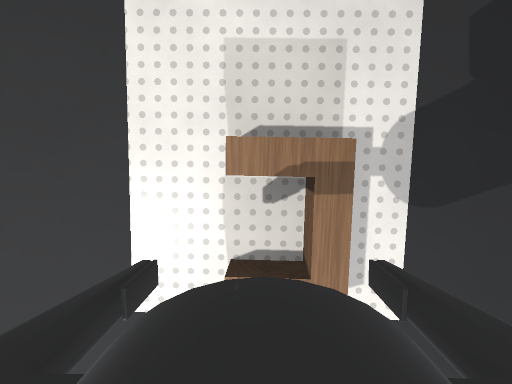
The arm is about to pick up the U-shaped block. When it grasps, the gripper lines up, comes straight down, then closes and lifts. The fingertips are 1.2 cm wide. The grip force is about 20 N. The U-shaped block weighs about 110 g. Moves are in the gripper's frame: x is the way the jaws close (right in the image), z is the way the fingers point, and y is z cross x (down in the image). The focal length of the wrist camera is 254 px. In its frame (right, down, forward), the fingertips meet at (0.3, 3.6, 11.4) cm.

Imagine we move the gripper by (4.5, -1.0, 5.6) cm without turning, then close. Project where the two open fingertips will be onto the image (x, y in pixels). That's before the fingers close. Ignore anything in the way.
(259, 223) and (402, 222)

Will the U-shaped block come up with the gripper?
Yes
